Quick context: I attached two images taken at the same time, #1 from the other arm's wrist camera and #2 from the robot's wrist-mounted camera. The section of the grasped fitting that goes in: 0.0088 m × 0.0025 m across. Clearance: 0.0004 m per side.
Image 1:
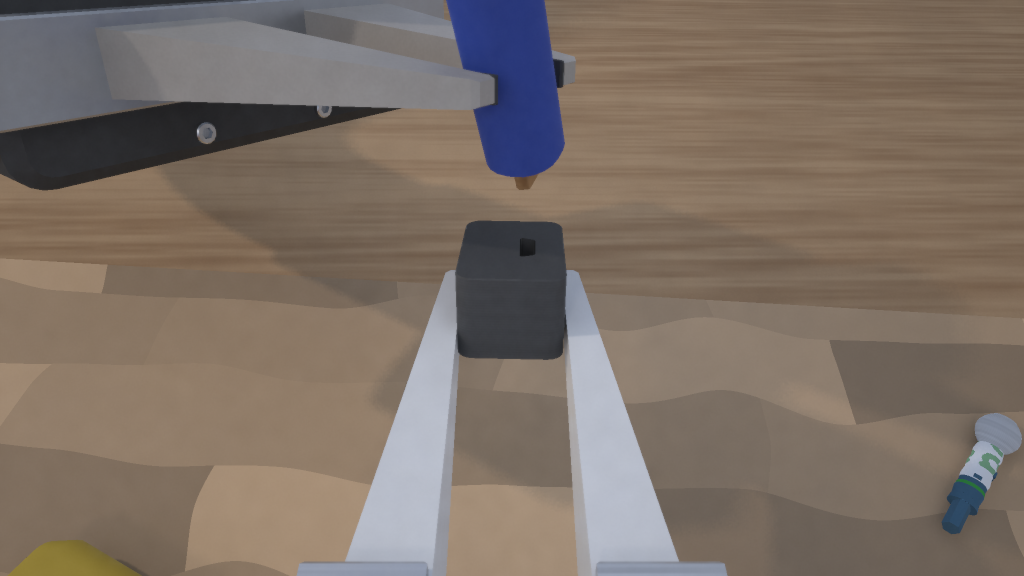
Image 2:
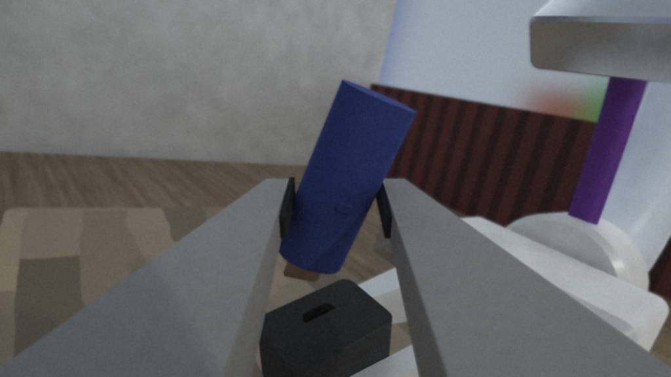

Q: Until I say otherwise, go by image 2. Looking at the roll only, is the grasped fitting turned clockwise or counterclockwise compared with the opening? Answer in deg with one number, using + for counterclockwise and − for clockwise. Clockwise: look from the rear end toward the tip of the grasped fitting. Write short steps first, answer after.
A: Across its tip, its midline runs from (283, 273) to (313, 279)
Matched to the opening, that would run from (285, 277) to (311, 275)
So it's rolled about 23° clockwise
=> -23
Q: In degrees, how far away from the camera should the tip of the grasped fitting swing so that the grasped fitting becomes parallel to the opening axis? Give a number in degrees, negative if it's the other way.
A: 2
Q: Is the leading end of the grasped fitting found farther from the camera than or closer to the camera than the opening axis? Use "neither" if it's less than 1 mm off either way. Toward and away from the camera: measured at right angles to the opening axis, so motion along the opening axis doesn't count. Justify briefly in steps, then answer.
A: Image 2: tip at (299, 276), opening at (317, 311)
Image 1: tip at (530, 178), opening at (527, 247)
Let g be the gap along the axis, d the offset away from image 2's camera, and s the offset to the right in image 2
s ≈ -4.2 mm
In image 2 it looks 8.2 mm out along the axis: 0.74 g + 0.67 d + 0.02 s = 8.2
In image 1 it looks 13.8 mm out along the axis: 0.92 g - 0.2 d - 0.34 s = 13.8
Solving: g = 13.0 mm, d = -2.0 mm
=> closer
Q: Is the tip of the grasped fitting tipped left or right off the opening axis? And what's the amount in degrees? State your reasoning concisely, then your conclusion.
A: Tip at (299, 276)
30 mm back along its center line: (348, 164)
If it were straight, that would be at (293, 157)
The difference has a component of 55.6 px right
At about 4.78 px/mm, that's 55.6 / 4.78 = 11.6 mm
Its rear end leans asin(11.6 / 30) = 23° that way, so its tip points left
=> 23 degrees left
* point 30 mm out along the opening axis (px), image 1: (530, 97)
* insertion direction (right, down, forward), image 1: [-0.01, 0.89, 0.45]
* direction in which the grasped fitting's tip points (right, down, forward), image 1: [0.17, 0.67, 0.72]
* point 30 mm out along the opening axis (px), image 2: (315, 208)
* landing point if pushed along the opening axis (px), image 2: (301, 318)
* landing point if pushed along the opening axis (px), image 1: (529, 238)
